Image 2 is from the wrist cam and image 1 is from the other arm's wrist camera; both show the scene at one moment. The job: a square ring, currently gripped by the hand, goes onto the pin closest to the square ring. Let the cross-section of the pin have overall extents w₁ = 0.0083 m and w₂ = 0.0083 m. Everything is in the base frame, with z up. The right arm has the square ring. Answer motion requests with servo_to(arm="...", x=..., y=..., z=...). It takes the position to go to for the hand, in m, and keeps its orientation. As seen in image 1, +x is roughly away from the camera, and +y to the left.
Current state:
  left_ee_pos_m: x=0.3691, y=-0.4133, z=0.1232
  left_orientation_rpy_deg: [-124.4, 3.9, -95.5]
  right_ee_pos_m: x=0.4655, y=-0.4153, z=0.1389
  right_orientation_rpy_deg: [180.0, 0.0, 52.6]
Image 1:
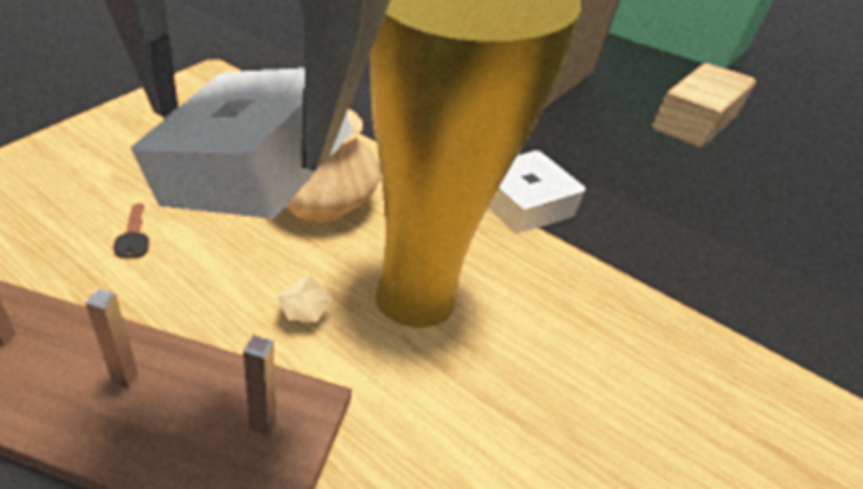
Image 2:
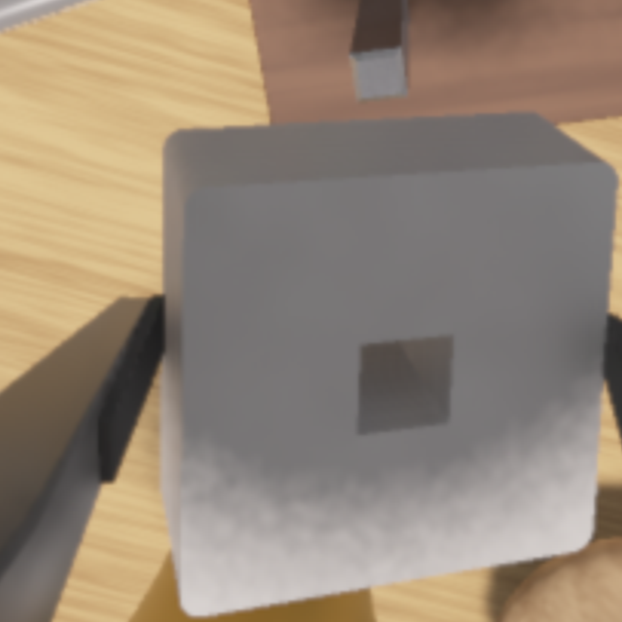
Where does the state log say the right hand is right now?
x=0.4655, y=-0.4153, z=0.1389
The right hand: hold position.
servo_to(arm="right", x=0.4655, y=-0.4153, z=0.1389)
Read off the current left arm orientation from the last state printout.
[-124.4, 3.9, -95.5]
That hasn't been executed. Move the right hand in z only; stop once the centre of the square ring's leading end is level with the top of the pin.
servo_to(arm="right", x=0.4655, y=-0.4153, z=0.0705)
